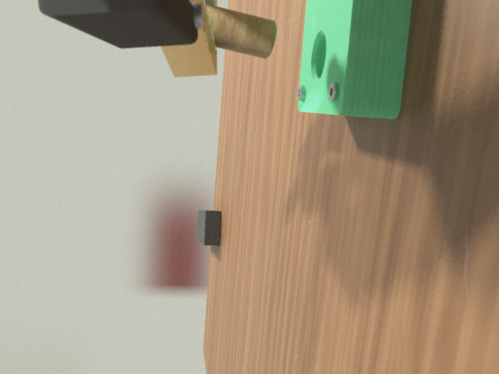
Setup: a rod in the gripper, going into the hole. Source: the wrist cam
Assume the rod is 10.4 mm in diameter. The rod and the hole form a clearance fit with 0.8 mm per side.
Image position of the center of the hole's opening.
[318, 56]

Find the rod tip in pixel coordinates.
[272, 40]

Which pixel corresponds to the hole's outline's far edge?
[312, 56]

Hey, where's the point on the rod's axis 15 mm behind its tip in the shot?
[218, 27]

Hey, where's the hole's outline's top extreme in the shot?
[320, 34]

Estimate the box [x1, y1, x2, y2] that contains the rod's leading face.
[267, 24, 277, 56]

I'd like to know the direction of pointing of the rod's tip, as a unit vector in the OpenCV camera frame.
[0.97, 0.18, 0.18]

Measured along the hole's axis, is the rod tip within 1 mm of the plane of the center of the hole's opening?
no

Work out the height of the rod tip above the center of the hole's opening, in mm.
13.1 mm

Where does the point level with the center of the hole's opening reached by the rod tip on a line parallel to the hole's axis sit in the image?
[318, 44]

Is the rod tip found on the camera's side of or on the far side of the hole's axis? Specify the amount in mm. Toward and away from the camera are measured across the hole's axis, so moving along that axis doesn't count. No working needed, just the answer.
far side, 1.3 mm

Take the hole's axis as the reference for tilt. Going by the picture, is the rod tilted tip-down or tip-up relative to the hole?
tip-down

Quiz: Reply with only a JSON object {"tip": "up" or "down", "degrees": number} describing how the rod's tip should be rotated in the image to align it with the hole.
{"tip": "up", "degrees": 8}

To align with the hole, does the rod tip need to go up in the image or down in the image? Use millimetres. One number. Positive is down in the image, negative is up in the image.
3.2

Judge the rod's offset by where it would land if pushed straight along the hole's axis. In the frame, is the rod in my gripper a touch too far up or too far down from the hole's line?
up
